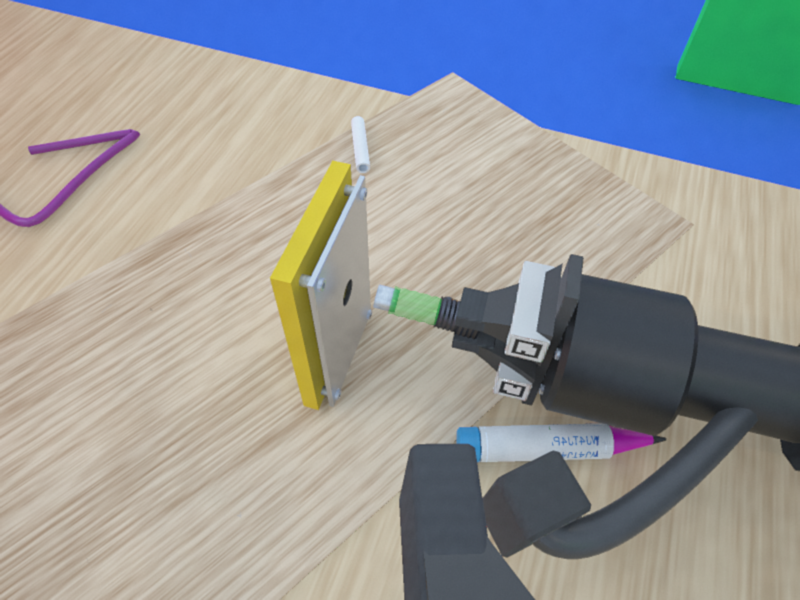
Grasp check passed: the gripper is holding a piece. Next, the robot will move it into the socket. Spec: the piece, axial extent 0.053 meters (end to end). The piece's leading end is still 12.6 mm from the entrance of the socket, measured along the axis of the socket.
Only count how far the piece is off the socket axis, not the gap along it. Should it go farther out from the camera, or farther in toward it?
Farther in toward the camera, 7.1 mm.
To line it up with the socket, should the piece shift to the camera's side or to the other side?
the camera's side
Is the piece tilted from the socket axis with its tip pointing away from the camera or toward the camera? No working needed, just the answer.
Toward
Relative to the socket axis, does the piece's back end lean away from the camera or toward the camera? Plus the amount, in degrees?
9.1° away
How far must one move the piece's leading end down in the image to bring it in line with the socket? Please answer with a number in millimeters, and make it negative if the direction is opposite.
+1.9
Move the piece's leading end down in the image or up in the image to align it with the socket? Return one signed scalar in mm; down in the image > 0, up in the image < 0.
+1.9
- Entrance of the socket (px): [347, 292]
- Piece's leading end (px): [376, 295]
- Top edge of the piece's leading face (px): [379, 284]
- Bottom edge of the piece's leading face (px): [373, 306]
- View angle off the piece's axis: 88.0°
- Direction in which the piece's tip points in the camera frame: [-0.97, -0.25, 0.00]
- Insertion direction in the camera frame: [-0.96, -0.24, 0.15]
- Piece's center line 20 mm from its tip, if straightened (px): [415, 305]
